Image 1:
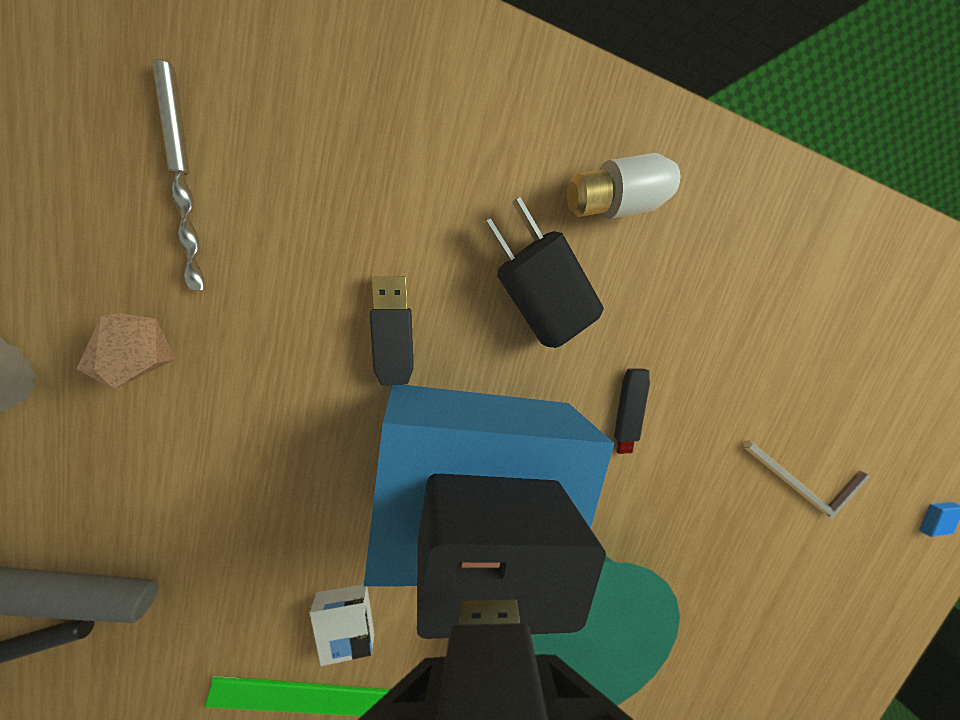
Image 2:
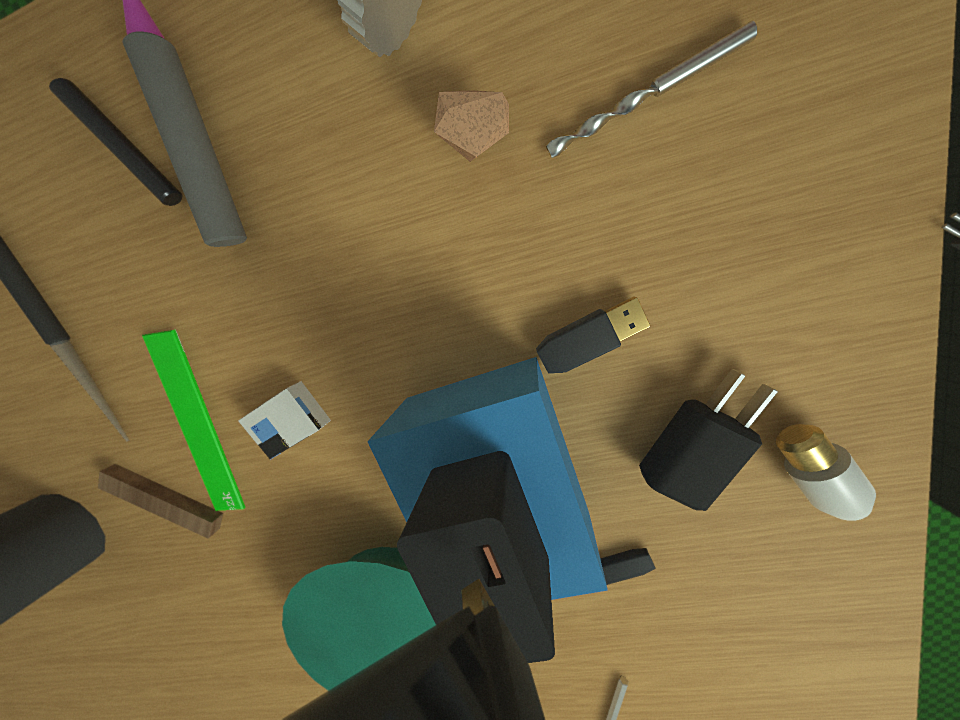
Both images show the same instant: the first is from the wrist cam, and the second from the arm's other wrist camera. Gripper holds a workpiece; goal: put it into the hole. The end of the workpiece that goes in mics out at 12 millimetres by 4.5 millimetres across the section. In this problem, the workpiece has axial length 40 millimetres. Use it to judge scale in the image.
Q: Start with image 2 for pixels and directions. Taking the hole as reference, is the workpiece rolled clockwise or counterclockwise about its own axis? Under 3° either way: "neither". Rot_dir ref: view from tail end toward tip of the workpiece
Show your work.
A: Across its tip, its midline runs from (474, 613) to (492, 601)
Matched to the hole, that would run from (473, 611) to (493, 602)
So it's rolled about 9° counterclockwise
So: Counterclockwise
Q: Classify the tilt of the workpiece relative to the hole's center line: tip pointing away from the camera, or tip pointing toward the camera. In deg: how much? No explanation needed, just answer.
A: Away, 21°
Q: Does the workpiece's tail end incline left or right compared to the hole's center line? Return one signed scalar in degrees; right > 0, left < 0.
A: 11
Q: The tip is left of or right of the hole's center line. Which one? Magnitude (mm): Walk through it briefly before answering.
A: Tip at (483, 607), hole at (488, 566)
Gap along the axis ≈ 10.7 mm
Pushed straight in, it lands at (488, 566)
Its miss has a component of 0.5 px right
Scale that way ≈ 4.07 px/mm
Offset = 0.5 / 4.07 = 0.1 mm
So: Right, 0.1 mm
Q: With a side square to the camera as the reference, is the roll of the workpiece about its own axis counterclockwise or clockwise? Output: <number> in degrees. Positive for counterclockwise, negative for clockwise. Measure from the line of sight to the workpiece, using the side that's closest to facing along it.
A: 20
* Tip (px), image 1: (489, 610)
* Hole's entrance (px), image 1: (481, 570)
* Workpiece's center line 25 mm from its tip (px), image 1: (491, 712)
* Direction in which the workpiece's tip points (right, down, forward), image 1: [0.00, 0.11, 0.99]
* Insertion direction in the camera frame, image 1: [-0.18, -0.25, 0.95]
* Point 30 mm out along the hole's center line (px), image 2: (468, 718)
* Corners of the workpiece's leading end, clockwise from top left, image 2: (460, 589), (478, 577), (505, 625), (488, 637)
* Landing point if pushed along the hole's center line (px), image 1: (481, 570)
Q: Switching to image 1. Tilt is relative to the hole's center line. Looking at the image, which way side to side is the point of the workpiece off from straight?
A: Right
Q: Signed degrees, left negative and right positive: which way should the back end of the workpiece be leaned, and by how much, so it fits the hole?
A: +6°
